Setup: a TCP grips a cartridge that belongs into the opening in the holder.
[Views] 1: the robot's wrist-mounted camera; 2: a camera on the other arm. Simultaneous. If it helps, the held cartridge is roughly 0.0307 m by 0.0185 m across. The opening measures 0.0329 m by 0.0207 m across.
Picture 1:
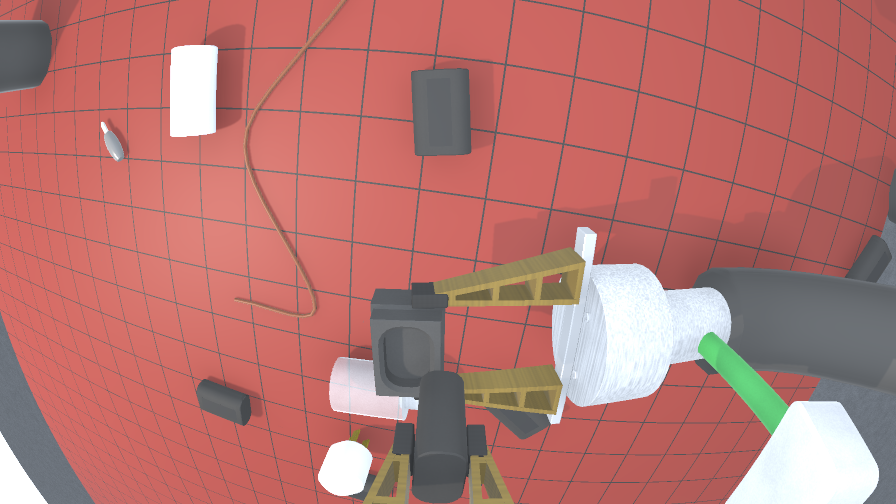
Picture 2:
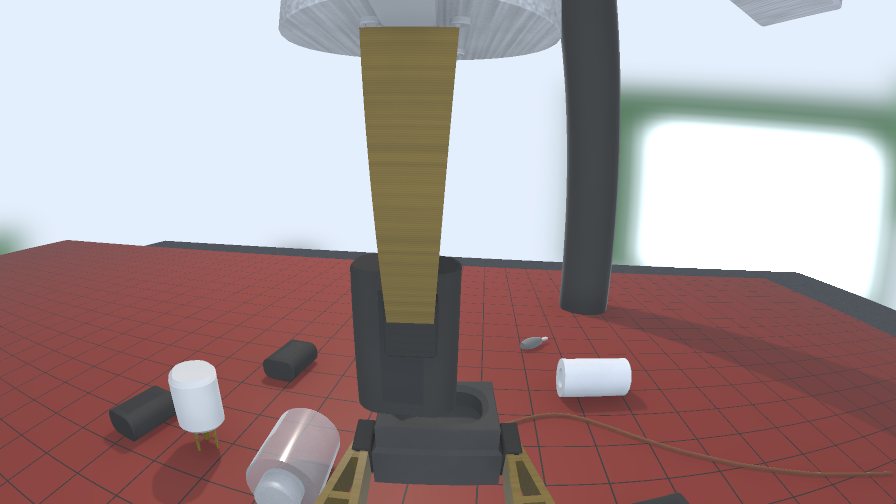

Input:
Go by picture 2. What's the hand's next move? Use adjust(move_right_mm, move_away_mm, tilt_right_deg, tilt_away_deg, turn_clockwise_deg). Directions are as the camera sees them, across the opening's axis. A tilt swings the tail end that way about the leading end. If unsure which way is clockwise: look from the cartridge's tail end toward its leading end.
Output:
adjust(10.3, 15.0, 0, 0, -4)
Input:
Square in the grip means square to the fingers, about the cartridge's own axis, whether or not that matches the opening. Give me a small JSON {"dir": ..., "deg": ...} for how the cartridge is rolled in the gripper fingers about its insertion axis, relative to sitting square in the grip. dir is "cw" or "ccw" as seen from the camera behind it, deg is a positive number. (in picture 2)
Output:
{"dir": "cw", "deg": 4.2}
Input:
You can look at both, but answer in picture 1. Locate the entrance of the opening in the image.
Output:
(406, 361)
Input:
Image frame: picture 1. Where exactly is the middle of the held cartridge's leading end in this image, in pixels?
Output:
(440, 397)
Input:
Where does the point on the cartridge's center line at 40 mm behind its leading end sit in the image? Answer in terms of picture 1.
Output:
(439, 468)
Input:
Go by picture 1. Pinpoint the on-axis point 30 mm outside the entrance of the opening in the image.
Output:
(400, 406)
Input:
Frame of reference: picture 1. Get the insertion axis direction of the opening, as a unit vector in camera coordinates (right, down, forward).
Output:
[-0.01, -0.35, 0.94]
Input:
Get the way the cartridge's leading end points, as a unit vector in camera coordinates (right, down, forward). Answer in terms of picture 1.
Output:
[-0.01, -0.35, 0.94]
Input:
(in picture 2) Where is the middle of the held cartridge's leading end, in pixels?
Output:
(407, 399)
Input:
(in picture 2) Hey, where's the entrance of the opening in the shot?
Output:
(438, 402)
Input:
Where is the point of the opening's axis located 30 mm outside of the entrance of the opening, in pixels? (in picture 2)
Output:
(439, 330)
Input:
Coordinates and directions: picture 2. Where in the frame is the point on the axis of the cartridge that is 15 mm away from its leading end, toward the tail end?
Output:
(407, 359)
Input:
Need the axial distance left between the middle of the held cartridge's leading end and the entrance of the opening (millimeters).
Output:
12.6 mm
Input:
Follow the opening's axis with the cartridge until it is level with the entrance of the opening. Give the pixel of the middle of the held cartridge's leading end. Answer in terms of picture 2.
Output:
(408, 428)
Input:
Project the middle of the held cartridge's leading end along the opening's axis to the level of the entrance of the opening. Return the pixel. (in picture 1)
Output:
(440, 379)
